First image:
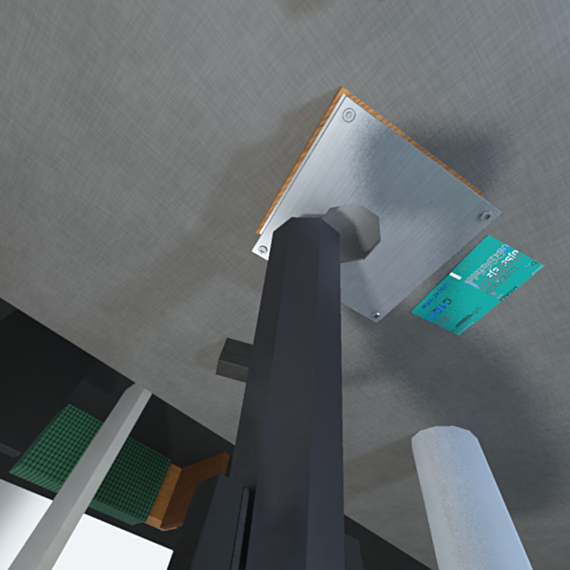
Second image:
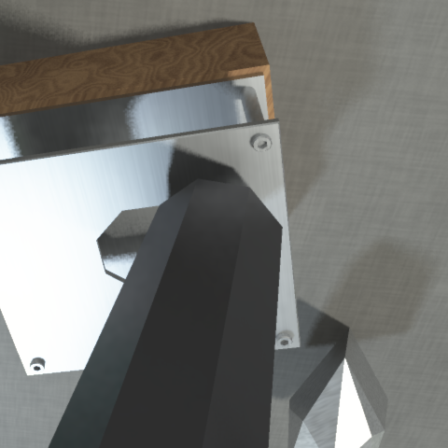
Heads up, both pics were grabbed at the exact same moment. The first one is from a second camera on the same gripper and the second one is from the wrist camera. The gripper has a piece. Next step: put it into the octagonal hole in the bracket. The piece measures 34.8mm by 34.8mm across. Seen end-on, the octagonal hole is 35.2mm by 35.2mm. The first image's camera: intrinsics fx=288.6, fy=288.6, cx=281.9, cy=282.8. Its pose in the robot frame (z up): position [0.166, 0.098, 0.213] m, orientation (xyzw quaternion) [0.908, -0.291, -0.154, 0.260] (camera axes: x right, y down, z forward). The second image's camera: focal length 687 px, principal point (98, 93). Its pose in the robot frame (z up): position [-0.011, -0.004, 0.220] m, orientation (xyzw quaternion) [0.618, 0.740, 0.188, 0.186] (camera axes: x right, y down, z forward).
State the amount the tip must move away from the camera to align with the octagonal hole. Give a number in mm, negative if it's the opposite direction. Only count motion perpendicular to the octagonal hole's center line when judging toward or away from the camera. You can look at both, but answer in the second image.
13.5
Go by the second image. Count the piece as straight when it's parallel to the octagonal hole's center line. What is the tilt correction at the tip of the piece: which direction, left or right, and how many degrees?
Left, 12°
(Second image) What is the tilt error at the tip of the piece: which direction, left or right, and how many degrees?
Right, 12°
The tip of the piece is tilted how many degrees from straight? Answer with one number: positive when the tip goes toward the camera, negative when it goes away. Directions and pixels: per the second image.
-16°
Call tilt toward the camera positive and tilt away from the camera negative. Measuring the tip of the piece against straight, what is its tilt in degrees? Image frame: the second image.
-16°
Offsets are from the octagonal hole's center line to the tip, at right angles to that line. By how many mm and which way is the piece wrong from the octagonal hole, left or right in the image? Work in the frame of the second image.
18.5 mm right
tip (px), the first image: (305, 242)
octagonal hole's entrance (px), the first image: (347, 235)
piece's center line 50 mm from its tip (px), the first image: (299, 324)
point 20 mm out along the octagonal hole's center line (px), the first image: (350, 251)
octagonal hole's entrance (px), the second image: (155, 250)
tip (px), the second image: (216, 238)
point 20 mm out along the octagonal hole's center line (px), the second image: (157, 299)
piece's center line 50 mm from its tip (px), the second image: (190, 344)
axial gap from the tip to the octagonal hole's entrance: 11.1 mm
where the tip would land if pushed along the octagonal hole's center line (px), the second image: (213, 212)
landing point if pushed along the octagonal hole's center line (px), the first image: (307, 233)
